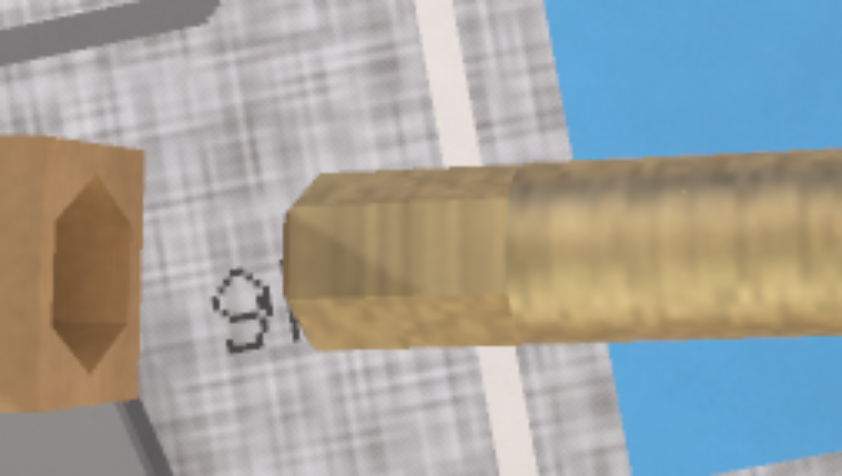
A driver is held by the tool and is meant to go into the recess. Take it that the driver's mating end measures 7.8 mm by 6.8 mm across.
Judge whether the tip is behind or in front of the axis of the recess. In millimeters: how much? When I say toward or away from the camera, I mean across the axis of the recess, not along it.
behind, 3 mm
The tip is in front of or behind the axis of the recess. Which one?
behind
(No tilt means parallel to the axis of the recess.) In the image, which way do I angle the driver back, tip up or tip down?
Tip up
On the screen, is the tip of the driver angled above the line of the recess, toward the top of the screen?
No
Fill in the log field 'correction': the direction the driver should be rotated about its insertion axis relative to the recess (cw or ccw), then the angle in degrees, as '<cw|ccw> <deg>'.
ccw 5
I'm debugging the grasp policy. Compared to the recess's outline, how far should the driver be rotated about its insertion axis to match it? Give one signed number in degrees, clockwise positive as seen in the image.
-5°
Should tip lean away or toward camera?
toward
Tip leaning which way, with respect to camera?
Away from the camera.
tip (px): (307, 261)
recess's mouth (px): (93, 273)
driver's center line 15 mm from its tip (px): (642, 249)
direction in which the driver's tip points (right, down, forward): [-0.98, 0.05, 0.17]
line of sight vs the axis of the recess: 65 deg
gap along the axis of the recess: 8 mm
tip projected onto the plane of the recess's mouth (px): (127, 261)
